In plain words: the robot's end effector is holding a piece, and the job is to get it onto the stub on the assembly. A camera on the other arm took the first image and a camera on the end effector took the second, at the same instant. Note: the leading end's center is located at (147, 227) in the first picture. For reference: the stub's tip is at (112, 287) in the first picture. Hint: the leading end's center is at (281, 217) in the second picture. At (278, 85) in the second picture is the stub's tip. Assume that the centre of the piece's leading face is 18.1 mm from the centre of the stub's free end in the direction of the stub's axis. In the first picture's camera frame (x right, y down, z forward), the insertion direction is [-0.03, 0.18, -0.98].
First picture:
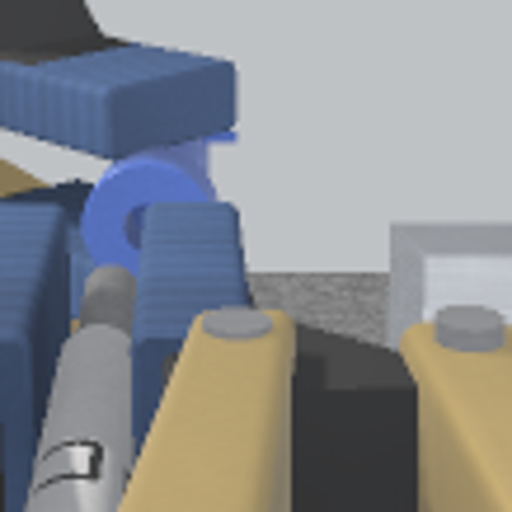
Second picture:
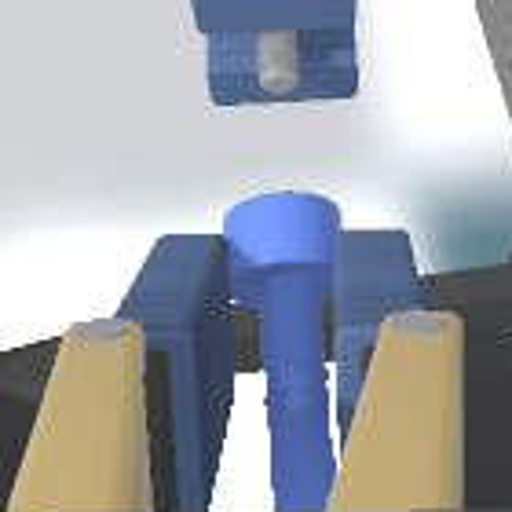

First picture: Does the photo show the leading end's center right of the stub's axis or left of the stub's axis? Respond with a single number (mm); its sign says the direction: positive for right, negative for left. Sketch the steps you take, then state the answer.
Leading end at (147, 227), stub at (112, 287)
Gap along the axis ≈ 18.1 mm
Pushed straight on, it lands at (142, 285)
Its miss has a component of 29.7 px right
Scale that way ≈ 10.42 px/mm
Offset = 29.7 / 10.42 = 2.9 mm
=> 2.9

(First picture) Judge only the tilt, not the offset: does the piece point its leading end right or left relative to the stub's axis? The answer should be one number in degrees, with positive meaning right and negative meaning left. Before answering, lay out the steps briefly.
Leading end at (147, 227)
30 mm back along its center line: (172, 169)
If it were straight, that would be at (153, 158)
The difference has a component of 19.3 px right
At about 7.65 px/mm, that's 19.3 / 7.65 = 2.5 mm
Its back end leans asin(2.5 / 30) = 5° that way, so its leading end points left
=> -5

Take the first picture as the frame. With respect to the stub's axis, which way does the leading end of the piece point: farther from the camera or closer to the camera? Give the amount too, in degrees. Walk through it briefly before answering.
Leading end at (147, 227)
30 mm back along its center line: (172, 169)
If it were straight, that would be at (153, 158)
The difference has a component of 8.1 px farther from the camera
At about 7.42 px/mm, that's 8.1 / 7.42 = 1.1 mm
Its back end leans asin(1.1 / 30) = 2° that way, so its leading end points closer to the camera
=> 2 deg closer
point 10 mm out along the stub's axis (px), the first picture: (117, 253)
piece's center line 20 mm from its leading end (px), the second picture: (295, 377)
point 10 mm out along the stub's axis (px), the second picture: (280, 149)
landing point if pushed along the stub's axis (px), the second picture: (279, 99)

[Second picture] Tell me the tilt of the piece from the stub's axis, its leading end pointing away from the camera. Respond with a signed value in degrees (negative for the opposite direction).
-4

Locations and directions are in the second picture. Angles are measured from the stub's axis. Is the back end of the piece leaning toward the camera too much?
No

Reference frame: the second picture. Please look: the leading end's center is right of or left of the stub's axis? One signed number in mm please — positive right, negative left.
0.0

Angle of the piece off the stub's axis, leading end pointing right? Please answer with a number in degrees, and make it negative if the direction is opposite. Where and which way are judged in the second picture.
-3

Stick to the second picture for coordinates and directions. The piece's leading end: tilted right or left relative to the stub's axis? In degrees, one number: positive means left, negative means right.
3

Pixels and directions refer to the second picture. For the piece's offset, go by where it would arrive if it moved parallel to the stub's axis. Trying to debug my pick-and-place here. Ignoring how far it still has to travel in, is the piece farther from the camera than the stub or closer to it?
Farther

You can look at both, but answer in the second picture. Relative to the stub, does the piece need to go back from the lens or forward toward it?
Forward toward the lens, 2.9 mm.
